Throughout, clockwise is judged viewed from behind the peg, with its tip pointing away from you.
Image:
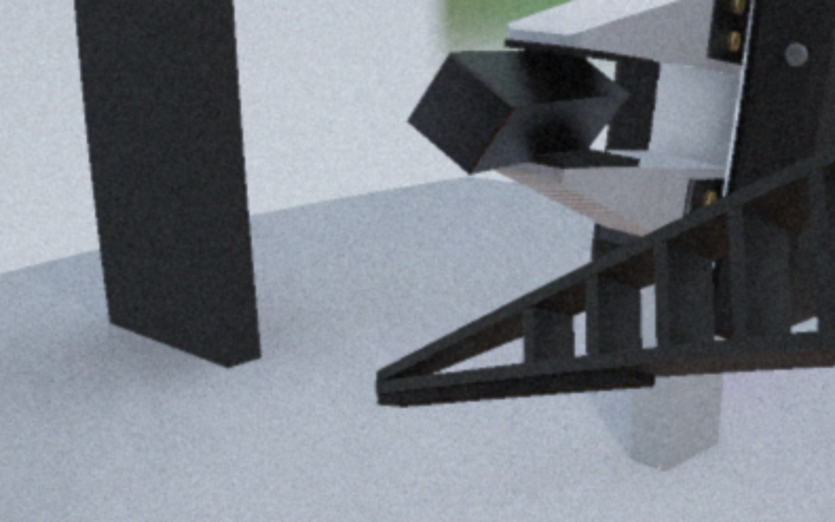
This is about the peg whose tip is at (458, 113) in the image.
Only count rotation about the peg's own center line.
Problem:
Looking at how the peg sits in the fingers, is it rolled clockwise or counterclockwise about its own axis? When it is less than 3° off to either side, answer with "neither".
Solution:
counterclockwise
